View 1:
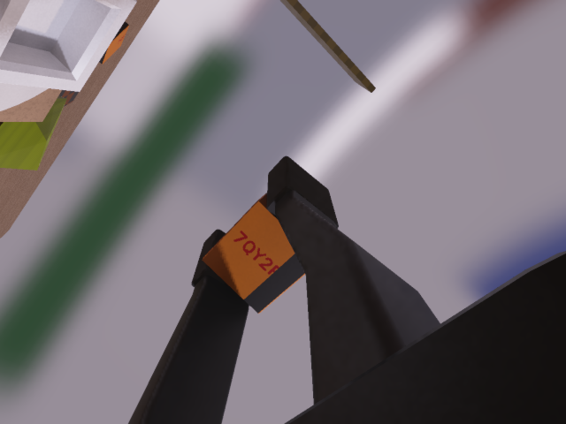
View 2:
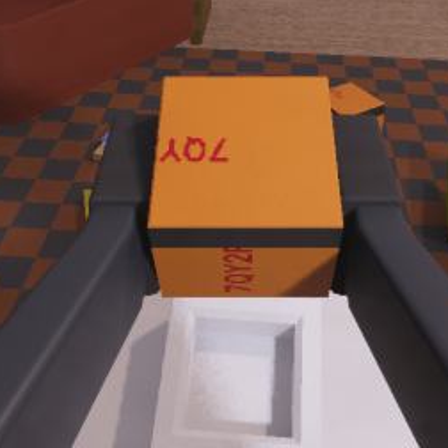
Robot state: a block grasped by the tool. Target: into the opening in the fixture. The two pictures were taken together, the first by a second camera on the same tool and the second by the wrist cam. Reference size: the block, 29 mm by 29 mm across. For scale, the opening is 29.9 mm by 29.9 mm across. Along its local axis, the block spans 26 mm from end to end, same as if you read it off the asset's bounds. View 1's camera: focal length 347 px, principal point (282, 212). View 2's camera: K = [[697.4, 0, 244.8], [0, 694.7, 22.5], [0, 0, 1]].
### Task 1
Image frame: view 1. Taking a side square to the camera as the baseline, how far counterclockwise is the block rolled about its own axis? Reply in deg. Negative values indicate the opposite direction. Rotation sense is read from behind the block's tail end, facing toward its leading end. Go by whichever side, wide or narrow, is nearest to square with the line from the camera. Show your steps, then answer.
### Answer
Across its leading end, its midline runs from (219, 242) to (270, 188)
Square to the camera, that would run from (214, 246) to (272, 187)
So it's rolled about 27° counterclockwise
Answer: 27
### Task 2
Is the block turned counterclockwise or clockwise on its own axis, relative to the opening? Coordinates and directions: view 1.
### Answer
Counterclockwise
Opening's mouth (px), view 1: (63, 36)
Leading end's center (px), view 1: (243, 216)
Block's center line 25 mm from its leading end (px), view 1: (295, 266)
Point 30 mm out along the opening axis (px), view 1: (128, 98)
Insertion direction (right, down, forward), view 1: [-0.71, -0.70, -0.04]
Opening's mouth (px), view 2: (241, 371)
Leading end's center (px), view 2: (245, 222)
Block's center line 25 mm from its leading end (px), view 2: (245, 147)
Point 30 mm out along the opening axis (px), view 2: (240, 331)
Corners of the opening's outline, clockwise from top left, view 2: (194, 313), (295, 321), (293, 436), (180, 427)
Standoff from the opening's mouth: 86.6 mm
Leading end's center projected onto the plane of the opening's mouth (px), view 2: (245, 374)
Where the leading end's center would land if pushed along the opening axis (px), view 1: (60, 38)
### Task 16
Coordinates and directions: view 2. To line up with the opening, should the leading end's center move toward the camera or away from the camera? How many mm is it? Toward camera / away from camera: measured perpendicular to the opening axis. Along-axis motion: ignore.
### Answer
Away, 0.8 mm
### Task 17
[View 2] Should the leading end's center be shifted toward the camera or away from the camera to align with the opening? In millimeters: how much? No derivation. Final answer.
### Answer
Away, 0.8 mm
